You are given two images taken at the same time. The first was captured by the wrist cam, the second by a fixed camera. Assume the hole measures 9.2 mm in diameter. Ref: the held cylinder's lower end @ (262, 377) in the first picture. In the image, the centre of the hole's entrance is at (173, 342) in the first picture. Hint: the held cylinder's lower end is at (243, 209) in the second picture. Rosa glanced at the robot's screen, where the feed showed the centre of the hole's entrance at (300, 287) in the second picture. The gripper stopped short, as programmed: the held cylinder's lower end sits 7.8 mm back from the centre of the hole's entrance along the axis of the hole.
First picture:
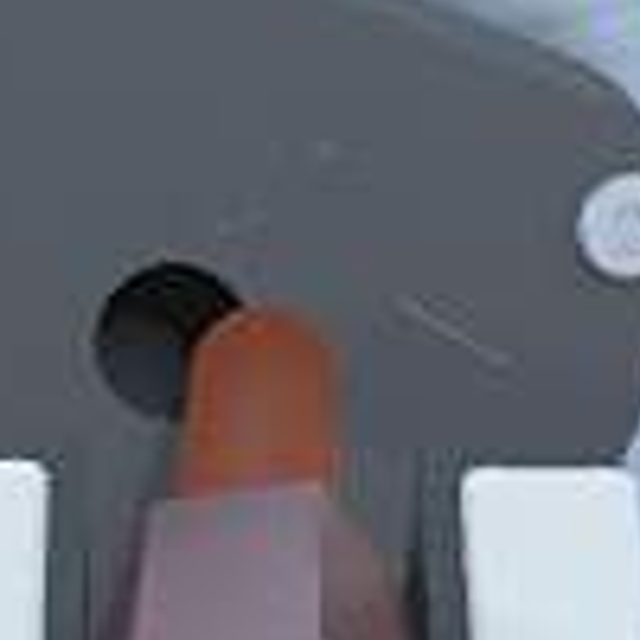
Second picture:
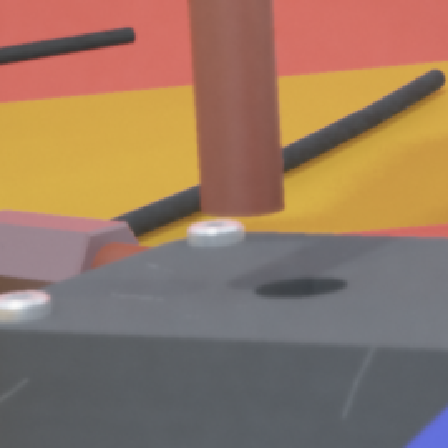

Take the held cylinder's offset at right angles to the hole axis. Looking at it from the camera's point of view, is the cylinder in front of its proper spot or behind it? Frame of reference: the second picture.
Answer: behind
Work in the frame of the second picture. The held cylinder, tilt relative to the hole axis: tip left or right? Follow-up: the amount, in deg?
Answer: left, 2°
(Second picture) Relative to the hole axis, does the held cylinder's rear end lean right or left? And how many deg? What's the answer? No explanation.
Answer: right, 2°
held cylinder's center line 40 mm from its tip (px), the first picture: (255, 566)
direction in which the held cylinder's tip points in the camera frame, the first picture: [0.06, -0.42, 0.91]
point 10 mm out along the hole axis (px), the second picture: (291, 185)
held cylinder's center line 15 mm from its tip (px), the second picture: (233, 53)
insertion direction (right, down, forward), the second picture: [0.06, 0.95, 0.32]
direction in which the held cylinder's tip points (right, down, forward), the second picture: [0.02, 0.95, 0.32]
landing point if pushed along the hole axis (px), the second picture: (251, 289)
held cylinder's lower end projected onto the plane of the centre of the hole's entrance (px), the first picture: (257, 348)
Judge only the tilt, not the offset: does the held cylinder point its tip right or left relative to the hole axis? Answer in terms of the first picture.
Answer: right
